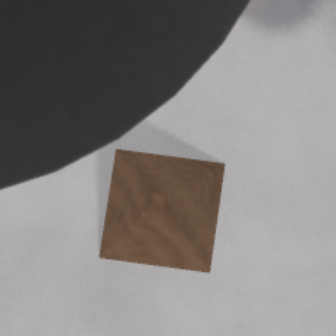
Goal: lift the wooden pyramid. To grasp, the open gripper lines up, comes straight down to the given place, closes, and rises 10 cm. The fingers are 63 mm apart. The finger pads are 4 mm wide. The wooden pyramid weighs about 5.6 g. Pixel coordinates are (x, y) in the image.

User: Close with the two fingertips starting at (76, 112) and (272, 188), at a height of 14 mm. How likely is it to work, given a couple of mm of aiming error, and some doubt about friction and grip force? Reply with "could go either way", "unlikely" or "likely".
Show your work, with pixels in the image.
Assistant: Way in: clear.
Between the pads: nothing. They close 6 mm to the side of it.
Answer: unlikely
